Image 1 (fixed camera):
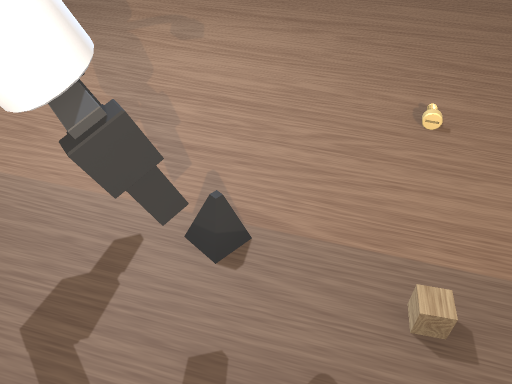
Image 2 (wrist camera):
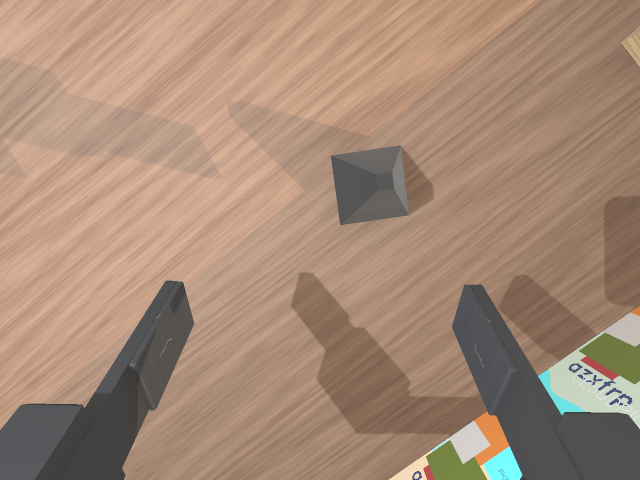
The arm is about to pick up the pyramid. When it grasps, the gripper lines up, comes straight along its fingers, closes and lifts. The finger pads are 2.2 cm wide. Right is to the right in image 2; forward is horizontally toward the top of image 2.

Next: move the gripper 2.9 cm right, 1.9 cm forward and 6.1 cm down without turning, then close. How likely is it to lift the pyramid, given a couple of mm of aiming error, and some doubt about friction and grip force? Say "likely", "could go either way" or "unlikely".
unlikely

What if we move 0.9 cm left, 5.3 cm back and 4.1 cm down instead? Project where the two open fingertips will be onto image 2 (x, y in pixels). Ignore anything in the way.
[207, 376] and [403, 379]

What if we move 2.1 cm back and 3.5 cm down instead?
[219, 321] and [427, 324]
